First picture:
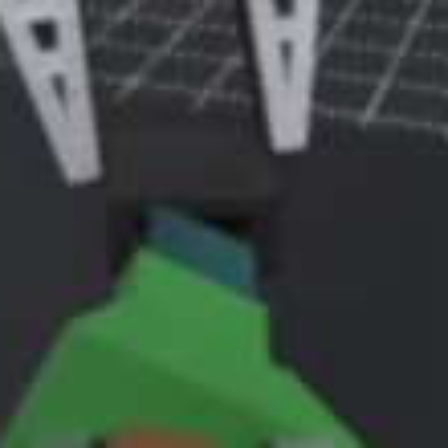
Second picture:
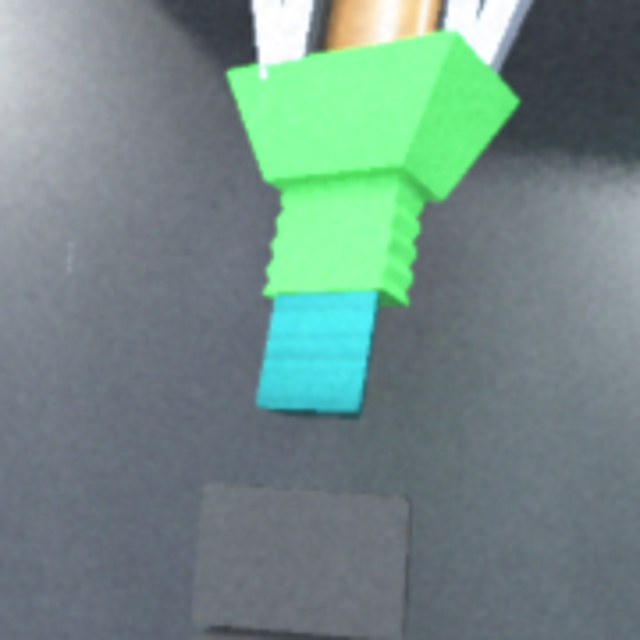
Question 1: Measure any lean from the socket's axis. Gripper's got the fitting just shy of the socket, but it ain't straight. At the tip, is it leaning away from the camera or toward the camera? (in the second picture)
Toward
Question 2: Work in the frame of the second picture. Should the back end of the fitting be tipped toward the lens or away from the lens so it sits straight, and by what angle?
Toward the lens, 7.5°
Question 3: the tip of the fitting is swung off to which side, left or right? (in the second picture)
left
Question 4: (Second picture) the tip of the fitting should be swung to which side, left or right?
right
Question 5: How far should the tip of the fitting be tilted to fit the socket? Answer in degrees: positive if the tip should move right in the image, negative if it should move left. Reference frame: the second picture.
+5.6°
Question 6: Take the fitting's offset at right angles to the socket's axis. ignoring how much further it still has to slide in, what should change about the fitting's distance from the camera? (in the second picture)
make it farther
